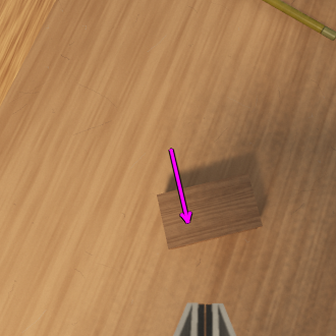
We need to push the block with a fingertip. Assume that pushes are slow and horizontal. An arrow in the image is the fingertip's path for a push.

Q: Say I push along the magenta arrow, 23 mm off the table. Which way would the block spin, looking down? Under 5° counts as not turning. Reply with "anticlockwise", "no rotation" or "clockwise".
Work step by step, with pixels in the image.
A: The push goes from (171, 150) to (187, 221).
In the image, it goes mostly down.
The center of mass is at (208, 212).
The push's line passes left of the center of mass.
Pushing down, left of the center of mass, turns it counterclockwise.
Answer: anticlockwise
